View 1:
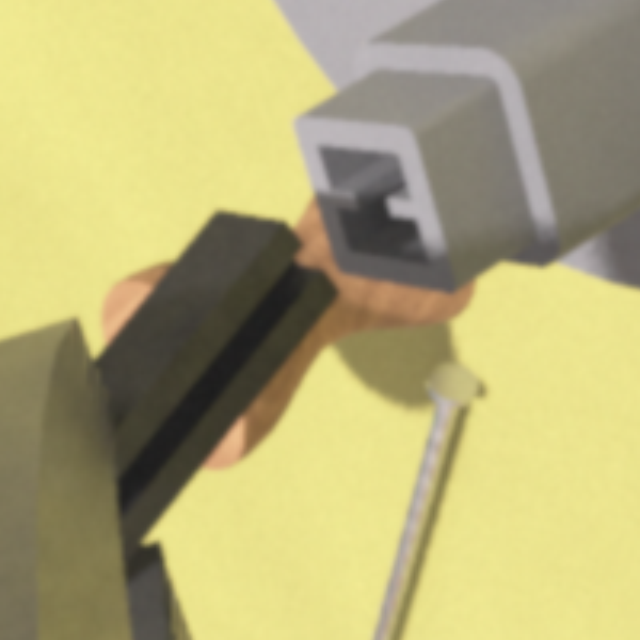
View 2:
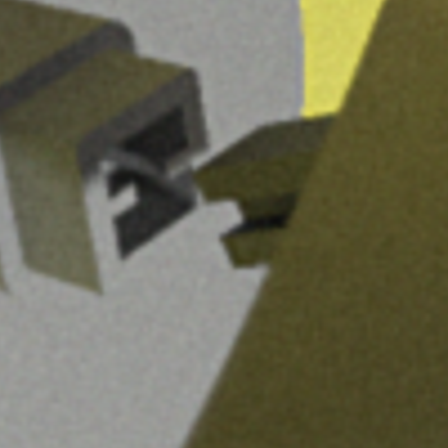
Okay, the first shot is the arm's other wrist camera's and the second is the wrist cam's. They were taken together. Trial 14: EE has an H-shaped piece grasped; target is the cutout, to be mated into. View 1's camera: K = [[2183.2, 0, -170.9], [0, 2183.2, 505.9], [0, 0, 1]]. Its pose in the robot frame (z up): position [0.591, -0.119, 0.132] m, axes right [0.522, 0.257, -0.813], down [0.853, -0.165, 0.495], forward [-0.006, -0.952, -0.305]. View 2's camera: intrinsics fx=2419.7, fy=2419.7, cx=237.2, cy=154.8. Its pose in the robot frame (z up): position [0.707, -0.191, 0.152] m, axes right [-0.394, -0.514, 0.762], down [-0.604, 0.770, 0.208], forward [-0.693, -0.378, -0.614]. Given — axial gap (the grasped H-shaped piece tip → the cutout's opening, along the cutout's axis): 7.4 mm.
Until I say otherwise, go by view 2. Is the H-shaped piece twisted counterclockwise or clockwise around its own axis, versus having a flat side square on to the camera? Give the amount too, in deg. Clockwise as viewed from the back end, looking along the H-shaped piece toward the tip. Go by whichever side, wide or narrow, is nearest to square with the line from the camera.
Counterclockwise, 20°
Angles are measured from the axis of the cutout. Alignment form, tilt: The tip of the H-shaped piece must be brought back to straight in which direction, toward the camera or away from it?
The tip must be brought back 13° toward the camera.
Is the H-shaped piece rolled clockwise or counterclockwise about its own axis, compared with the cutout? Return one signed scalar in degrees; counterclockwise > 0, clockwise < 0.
-1
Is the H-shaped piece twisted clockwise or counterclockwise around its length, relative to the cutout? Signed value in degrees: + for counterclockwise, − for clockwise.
-1
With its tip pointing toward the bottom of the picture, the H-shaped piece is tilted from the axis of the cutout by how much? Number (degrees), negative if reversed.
16
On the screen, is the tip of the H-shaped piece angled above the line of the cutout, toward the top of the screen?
No
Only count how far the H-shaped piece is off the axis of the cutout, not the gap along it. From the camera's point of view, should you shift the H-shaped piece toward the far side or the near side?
The near side
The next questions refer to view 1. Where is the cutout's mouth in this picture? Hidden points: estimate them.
x=372, y=204
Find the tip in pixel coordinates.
x=279, y=248
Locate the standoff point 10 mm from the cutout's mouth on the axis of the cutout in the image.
x=265, y=270
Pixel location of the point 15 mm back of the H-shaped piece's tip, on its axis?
x=148, y=412
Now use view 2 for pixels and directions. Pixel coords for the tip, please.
x=245, y=197
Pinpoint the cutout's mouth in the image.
x=151, y=182
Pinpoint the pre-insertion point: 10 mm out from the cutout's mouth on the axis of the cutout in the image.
x=260, y=214
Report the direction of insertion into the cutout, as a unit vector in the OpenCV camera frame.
[-0.76, -0.21, 0.61]
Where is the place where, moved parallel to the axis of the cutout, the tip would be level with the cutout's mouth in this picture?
x=165, y=174
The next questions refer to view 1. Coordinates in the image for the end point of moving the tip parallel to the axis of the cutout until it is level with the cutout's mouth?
x=358, y=200
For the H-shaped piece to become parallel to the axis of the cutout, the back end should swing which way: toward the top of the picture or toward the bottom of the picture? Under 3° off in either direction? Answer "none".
Up
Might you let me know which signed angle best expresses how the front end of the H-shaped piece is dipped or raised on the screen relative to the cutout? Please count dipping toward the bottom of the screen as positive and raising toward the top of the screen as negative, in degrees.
-19°
